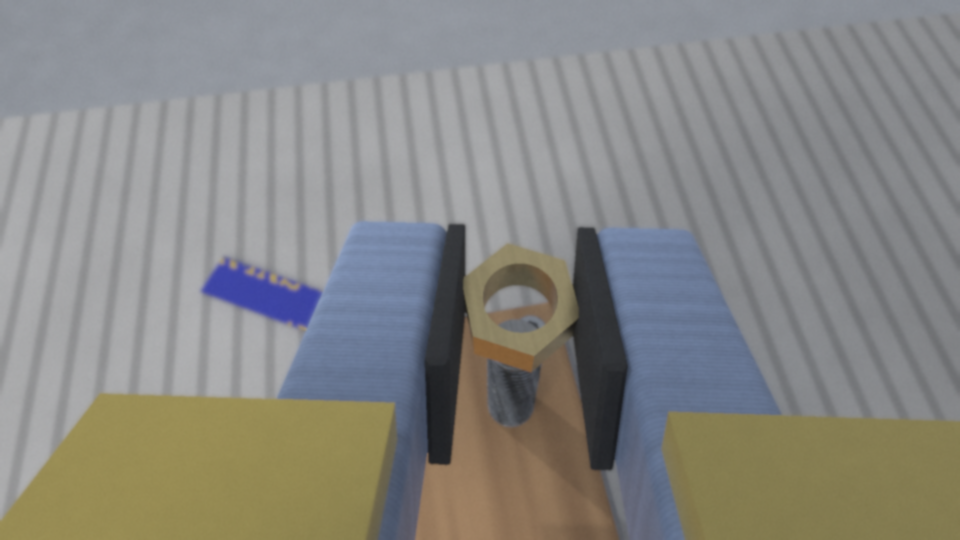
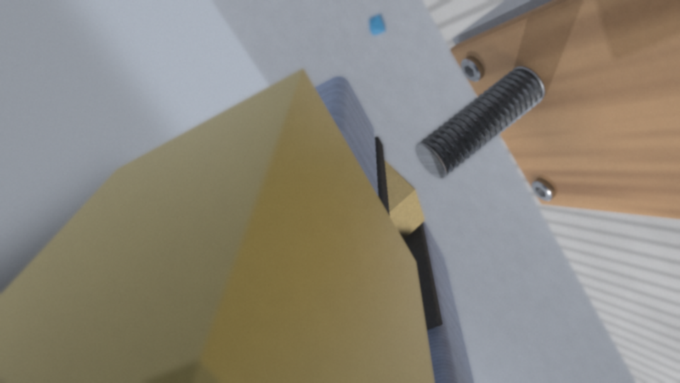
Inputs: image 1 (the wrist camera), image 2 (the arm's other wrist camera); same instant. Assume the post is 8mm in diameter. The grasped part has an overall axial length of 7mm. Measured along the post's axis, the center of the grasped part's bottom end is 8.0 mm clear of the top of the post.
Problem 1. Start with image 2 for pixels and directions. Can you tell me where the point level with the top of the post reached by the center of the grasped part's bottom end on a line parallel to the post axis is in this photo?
(429, 162)

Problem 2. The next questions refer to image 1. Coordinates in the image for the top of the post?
(516, 343)

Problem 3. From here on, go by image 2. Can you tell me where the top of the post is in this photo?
(429, 161)

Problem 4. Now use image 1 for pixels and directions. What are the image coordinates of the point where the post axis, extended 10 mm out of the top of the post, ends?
(518, 310)

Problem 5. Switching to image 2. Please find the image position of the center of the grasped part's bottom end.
(394, 189)

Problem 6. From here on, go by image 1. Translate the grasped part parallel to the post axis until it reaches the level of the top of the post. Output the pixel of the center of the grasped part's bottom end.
(516, 343)

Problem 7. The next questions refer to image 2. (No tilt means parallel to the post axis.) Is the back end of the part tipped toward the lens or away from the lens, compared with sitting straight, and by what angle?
Toward the lens, 5°

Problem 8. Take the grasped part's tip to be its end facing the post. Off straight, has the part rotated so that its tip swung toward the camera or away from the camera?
Away from the camera

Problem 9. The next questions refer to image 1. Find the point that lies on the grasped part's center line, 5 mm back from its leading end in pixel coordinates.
(519, 303)

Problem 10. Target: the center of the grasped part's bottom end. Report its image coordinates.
(518, 317)

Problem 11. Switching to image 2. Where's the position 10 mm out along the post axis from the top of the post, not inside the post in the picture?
(385, 196)

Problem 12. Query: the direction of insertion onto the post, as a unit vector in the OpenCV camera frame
[0.78, -0.59, 0.20]

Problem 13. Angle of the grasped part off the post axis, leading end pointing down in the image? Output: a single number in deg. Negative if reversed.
-3

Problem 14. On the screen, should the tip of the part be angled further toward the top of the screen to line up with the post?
No
